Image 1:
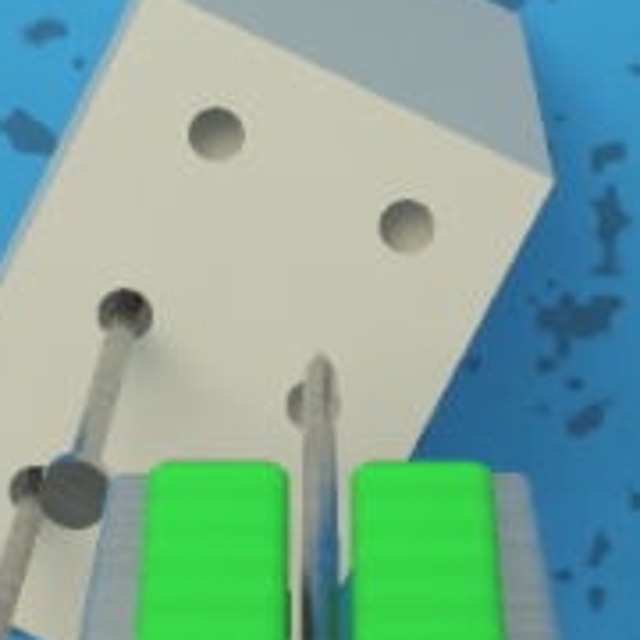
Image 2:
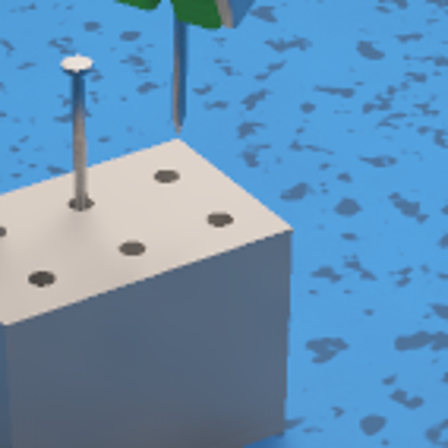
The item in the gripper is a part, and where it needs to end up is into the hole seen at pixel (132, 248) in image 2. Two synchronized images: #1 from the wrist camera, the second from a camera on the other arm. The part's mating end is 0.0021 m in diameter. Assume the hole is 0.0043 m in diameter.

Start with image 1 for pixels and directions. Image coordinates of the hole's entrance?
(313,405)
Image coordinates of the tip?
(319,351)
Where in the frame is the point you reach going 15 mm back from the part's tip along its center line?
(319,471)
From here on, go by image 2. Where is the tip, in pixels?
(178,134)
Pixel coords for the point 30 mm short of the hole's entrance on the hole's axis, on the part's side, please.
(129,73)
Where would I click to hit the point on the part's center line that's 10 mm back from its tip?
(179,76)
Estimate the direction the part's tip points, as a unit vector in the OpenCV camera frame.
[0.03, 0.79, 0.61]
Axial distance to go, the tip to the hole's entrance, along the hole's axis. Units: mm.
15 mm
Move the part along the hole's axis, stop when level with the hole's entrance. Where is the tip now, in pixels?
(178,216)
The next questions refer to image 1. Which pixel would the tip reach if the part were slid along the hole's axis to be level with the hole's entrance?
(326,258)
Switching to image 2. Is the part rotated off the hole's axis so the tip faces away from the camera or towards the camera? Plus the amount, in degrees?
1.3 degrees away
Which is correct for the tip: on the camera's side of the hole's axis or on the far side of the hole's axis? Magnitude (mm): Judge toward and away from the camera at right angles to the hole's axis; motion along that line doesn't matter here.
9 mm to the far side
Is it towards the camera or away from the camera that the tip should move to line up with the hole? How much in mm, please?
9 mm towards
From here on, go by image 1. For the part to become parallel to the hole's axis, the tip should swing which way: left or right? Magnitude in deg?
1.9 degrees right
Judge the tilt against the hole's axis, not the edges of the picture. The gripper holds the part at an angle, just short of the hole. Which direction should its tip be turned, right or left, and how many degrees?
Right, 1.9 degrees
